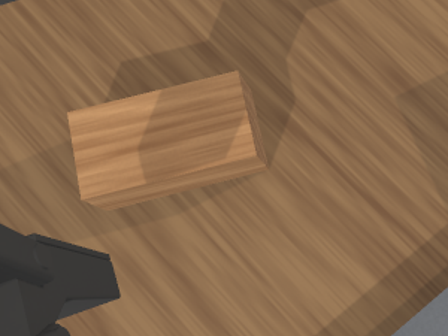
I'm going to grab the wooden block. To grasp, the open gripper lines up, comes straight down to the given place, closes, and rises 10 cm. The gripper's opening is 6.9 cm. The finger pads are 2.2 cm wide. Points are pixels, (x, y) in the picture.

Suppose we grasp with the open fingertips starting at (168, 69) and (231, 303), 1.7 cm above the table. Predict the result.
The fingers miss it, and close on air.
